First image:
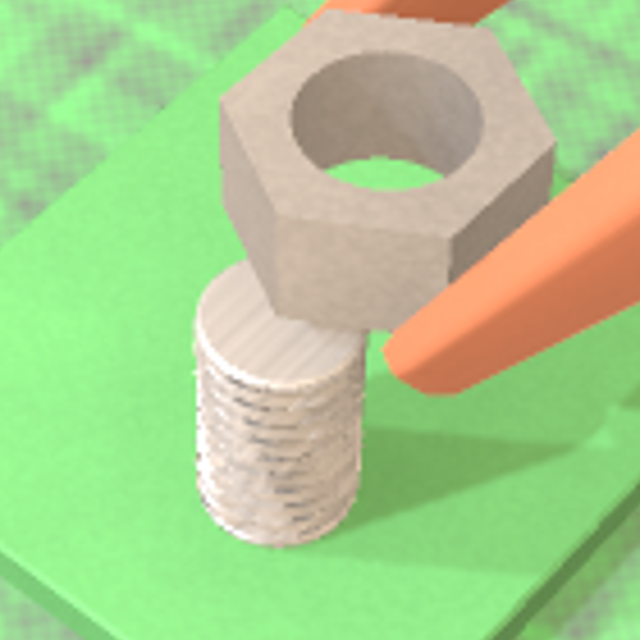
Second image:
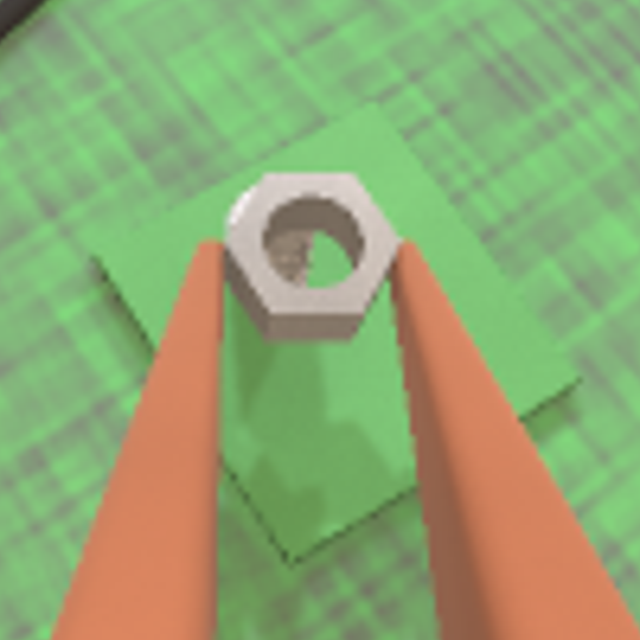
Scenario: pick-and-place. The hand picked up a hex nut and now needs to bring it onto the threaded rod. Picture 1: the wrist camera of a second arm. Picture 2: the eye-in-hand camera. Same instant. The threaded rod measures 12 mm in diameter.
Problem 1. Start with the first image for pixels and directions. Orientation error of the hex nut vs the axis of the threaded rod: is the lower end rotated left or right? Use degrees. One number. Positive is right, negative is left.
1

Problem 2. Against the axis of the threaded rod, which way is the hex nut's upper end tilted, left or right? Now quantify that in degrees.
Left, 1°

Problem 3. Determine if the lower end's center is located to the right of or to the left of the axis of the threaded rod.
Right

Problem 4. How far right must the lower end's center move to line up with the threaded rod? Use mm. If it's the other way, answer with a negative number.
-6

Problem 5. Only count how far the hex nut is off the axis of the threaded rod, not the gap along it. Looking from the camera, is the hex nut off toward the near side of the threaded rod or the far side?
Far side

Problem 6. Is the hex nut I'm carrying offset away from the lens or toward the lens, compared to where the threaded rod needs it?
It's offset away from the lens.

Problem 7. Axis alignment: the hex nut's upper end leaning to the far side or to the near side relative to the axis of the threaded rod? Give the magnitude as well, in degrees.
Far side, 3°

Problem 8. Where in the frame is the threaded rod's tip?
x=282, y=316

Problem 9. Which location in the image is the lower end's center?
x=382, y=225

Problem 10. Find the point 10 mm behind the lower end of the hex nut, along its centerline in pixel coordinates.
x=387, y=121

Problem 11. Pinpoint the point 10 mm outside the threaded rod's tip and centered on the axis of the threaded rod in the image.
x=284, y=220

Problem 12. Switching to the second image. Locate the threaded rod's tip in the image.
x=272, y=220

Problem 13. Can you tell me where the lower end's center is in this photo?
x=304, y=273

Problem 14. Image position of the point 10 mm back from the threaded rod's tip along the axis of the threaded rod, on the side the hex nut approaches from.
x=275, y=187

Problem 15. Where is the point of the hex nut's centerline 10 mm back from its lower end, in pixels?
x=313, y=242

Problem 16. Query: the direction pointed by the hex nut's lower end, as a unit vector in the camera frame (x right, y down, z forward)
[-0.07, 0.41, 0.91]

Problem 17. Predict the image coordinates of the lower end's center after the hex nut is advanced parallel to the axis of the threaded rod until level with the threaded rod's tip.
x=303, y=279

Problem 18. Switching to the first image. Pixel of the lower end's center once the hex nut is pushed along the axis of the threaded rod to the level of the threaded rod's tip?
x=380, y=242

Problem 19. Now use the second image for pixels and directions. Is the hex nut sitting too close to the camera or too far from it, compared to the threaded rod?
Too close
